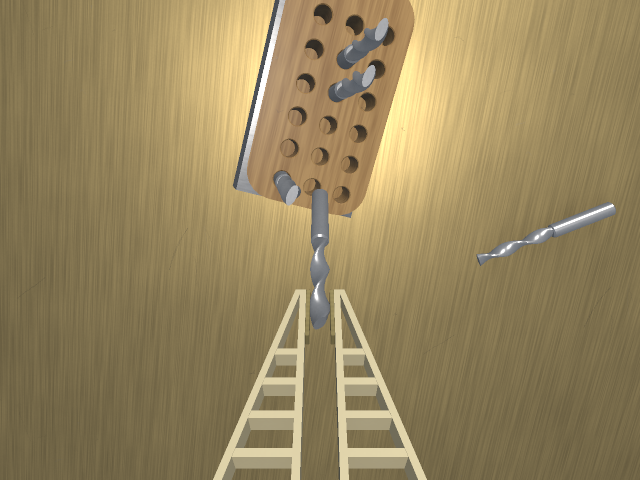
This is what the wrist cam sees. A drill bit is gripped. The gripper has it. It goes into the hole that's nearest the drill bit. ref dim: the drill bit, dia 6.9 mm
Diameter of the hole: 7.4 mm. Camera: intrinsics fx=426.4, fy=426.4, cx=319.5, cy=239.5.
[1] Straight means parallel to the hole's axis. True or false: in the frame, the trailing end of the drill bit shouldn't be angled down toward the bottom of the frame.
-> True
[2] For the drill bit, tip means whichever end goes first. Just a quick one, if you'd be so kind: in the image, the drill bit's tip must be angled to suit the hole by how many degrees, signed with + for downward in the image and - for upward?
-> +28°
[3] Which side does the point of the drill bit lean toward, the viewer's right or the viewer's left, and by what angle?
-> The viewer's right, 7°
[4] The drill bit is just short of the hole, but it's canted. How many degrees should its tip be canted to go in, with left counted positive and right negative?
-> +7°
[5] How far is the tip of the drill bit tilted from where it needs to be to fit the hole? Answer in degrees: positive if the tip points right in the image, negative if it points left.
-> +7°
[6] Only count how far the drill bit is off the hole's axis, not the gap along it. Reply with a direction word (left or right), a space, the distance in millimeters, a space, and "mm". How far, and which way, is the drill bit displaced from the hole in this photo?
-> right 3 mm
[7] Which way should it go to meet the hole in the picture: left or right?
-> Left
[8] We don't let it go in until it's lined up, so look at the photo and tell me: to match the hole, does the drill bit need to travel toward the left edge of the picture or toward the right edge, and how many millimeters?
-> Toward the left edge, 3 mm
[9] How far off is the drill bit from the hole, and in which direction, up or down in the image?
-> 3 mm down
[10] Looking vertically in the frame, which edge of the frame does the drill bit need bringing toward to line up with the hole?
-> The top edge
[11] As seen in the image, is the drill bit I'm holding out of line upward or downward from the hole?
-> downward
